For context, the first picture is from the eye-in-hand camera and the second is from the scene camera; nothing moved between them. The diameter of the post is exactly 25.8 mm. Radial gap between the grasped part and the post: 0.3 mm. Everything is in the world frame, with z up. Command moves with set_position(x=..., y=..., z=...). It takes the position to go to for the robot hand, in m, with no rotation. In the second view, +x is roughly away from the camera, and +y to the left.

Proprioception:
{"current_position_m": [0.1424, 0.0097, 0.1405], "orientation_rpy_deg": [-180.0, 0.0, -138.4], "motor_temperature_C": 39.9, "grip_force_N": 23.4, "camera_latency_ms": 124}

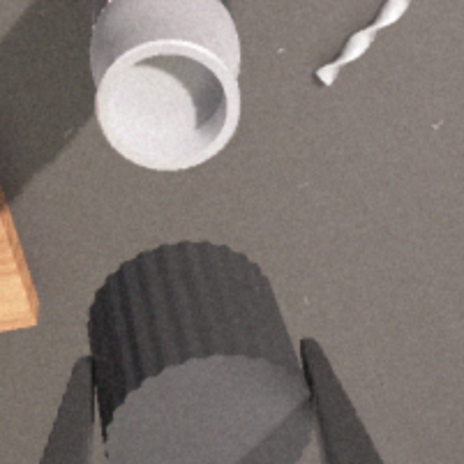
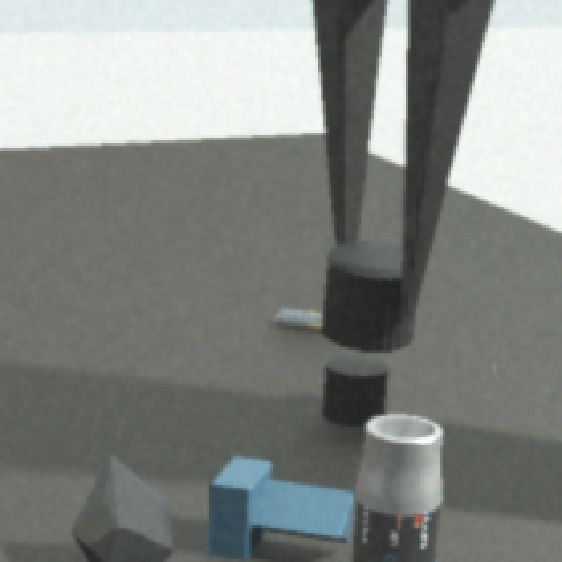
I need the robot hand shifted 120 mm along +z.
set_position(x=0.1424, y=0.0097, z=0.2605)
